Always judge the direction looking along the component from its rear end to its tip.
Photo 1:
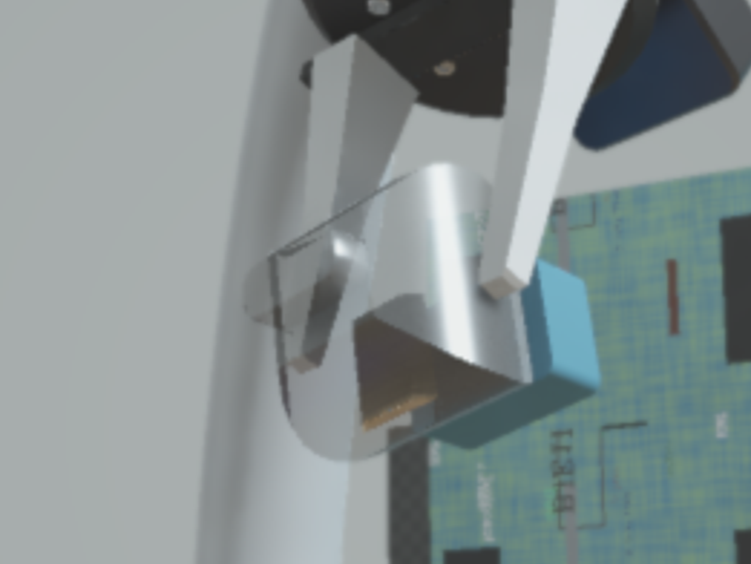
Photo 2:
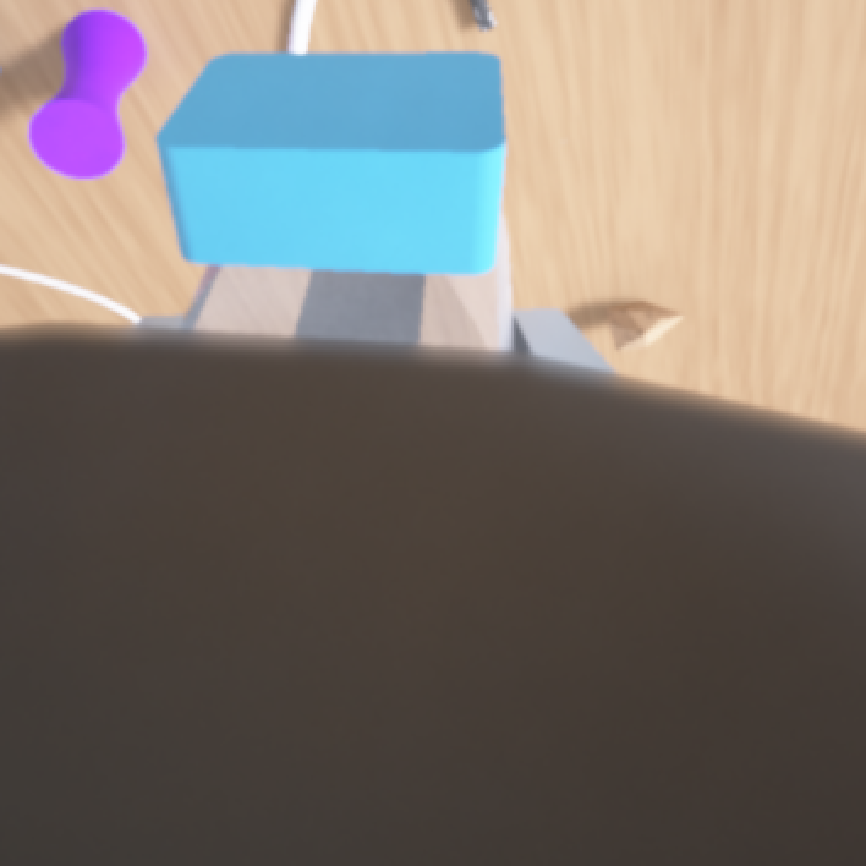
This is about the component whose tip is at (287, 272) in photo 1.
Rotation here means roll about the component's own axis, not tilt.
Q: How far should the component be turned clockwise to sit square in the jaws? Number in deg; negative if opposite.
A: -6
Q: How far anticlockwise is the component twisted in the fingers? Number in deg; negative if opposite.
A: -6
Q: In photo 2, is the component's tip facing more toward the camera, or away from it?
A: away
